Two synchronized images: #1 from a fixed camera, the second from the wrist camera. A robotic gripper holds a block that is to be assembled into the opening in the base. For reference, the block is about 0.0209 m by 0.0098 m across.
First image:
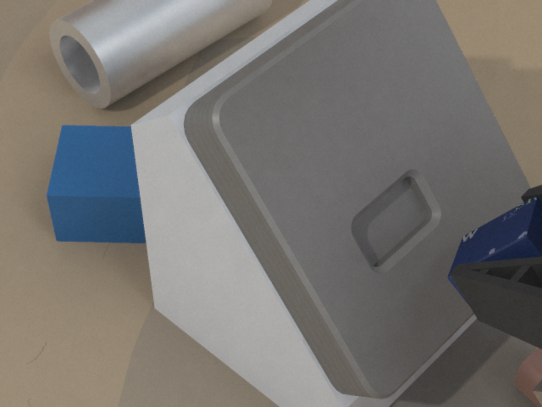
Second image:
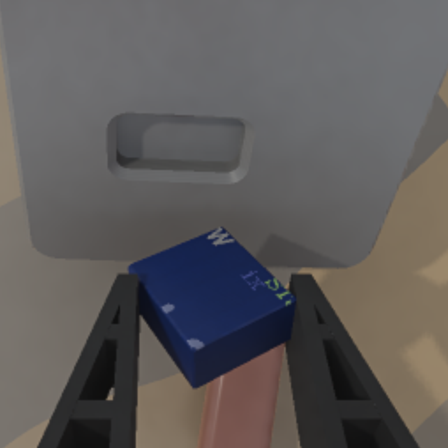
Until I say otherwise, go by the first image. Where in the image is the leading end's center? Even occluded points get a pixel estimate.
(466, 271)

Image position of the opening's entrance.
(397, 220)

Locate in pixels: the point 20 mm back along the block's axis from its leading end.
(534, 234)

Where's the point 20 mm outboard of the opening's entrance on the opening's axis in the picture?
(450, 216)

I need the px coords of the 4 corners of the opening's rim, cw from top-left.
(353, 225), (415, 171), (439, 216), (378, 271)

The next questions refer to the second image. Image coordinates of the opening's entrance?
(179, 150)

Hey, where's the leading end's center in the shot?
(177, 263)

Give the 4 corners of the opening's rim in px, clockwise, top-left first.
(115, 119), (248, 125), (238, 178), (115, 173)

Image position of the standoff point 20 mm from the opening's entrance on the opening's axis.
(181, 227)

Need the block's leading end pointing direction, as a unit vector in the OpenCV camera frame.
[-0.49, -0.45, 0.75]

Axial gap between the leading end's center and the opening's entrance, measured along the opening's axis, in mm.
14.7 mm

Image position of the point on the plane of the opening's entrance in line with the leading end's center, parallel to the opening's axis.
(176, 208)

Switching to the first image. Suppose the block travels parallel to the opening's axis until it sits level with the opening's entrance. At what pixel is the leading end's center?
(426, 271)

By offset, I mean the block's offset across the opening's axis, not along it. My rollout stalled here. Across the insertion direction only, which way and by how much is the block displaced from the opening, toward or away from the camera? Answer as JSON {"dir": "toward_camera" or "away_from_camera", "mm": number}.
{"dir": "away_from_camera", "mm": 8.9}

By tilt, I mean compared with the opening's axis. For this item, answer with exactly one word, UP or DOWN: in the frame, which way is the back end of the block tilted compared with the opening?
UP

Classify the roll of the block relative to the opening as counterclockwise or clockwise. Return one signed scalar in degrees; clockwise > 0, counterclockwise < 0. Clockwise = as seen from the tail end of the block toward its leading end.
-3

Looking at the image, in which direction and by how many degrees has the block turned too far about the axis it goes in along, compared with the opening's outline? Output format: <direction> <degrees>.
counterclockwise 3

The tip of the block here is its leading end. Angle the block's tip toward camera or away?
away

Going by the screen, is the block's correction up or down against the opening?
The correction is up on the screen.
